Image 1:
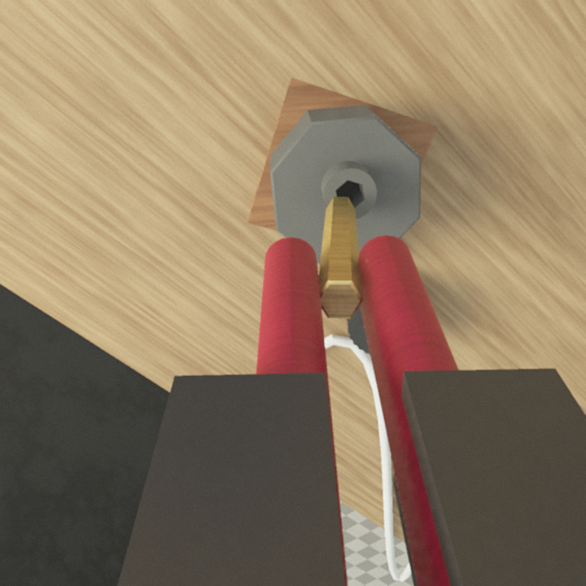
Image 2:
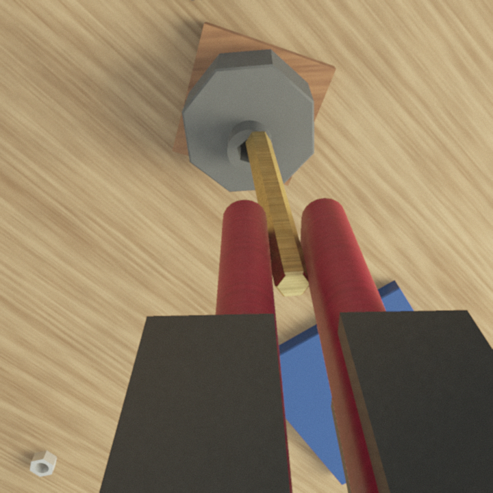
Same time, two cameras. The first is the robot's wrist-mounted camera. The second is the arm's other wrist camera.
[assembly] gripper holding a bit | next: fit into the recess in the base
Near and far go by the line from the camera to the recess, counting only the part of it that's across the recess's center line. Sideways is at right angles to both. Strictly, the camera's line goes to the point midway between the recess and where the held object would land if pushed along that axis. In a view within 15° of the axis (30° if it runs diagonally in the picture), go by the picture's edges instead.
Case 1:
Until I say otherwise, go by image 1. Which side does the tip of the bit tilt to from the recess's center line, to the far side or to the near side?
Far side
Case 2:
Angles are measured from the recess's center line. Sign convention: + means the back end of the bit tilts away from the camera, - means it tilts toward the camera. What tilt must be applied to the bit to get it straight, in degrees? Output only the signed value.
+7
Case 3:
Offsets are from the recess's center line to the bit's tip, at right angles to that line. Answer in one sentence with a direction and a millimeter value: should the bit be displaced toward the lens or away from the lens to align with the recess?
It should be displaced 3.1 mm toward the lens.
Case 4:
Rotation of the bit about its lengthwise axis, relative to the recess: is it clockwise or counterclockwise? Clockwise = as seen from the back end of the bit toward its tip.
Counterclockwise
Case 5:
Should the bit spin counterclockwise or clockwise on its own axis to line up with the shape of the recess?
Clockwise
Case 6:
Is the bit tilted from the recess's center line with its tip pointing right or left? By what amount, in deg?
Right, 4°
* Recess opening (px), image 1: (350, 194)
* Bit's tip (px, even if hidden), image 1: (340, 209)
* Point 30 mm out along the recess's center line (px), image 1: (363, 226)
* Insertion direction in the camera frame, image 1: [-0.03, -0.44, 0.90]
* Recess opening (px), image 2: (249, 151)
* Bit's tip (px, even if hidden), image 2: (258, 140)
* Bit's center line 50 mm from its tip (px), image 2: (277, 218)
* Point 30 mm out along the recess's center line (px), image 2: (249, 188)
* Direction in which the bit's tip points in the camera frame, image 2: [-0.09, -0.62, 0.78]
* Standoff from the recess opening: 0.7 mm
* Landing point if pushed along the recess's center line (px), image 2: (258, 140)
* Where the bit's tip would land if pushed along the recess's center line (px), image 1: (340, 208)
